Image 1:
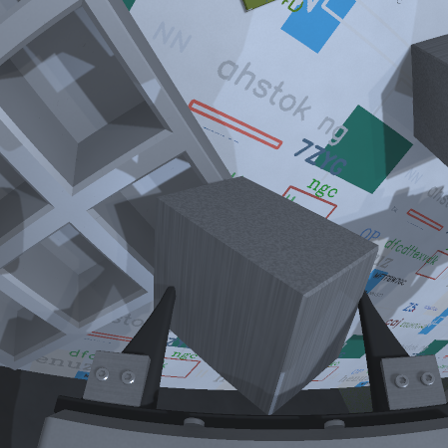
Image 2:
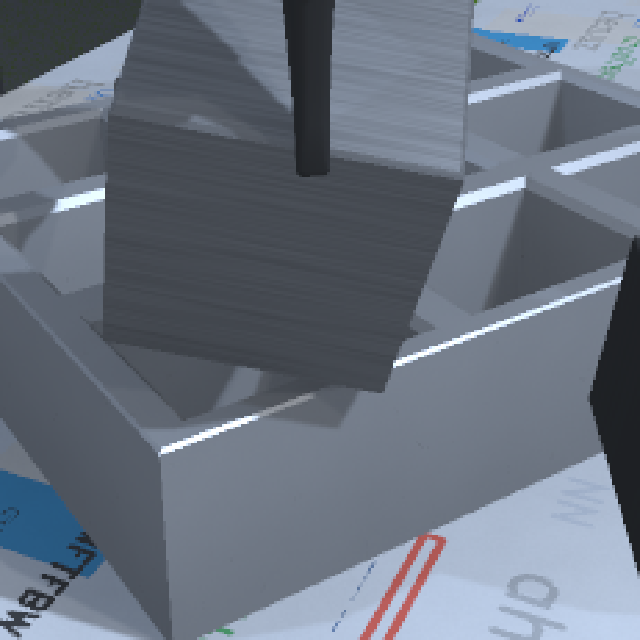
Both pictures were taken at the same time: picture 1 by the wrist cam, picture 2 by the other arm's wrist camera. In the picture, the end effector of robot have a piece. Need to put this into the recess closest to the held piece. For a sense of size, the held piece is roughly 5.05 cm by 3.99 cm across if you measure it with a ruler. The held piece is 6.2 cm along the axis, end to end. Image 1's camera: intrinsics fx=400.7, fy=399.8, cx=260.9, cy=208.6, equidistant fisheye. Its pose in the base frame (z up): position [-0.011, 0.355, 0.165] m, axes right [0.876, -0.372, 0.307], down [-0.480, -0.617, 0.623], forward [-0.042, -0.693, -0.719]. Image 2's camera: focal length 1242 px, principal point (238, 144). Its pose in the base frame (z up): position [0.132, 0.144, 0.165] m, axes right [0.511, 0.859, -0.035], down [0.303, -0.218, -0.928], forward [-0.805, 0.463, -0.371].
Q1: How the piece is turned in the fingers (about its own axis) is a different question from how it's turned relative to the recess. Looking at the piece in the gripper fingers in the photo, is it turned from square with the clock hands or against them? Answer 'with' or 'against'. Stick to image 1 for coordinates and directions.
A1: with
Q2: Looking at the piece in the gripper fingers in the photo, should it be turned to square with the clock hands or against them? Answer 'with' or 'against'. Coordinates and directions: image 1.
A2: against
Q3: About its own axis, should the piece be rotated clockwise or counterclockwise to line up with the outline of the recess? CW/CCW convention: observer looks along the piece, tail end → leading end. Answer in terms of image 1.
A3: Counterclockwise
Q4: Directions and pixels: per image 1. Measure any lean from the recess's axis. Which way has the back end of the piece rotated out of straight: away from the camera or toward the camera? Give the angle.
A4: Toward the camera, 3°
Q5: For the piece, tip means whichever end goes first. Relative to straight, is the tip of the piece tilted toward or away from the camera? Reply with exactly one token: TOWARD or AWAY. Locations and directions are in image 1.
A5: AWAY
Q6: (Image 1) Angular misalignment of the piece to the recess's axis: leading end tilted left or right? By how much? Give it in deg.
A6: 29 degrees left
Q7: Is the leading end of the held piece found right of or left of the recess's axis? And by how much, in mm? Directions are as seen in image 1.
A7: 7.4 mm right
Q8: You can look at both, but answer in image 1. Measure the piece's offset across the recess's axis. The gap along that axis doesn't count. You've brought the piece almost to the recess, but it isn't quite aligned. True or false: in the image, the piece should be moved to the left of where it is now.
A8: True
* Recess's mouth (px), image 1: (171, 226)
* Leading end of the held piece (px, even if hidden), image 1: (195, 244)
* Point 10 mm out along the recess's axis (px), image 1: (175, 243)
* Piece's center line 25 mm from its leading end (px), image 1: (240, 276)
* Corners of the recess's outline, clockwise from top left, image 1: (92, 211), (183, 157), (241, 238), (164, 280)
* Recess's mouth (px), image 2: (253, 320)
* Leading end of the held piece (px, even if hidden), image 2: (258, 277)
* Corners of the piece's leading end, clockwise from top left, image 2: (151, 175), (394, 221), (377, 391), (107, 339)
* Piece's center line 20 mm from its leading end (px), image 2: (270, 213)
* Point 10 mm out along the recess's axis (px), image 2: (251, 275)
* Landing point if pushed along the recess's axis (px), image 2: (260, 339)
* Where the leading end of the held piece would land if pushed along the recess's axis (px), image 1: (189, 222)
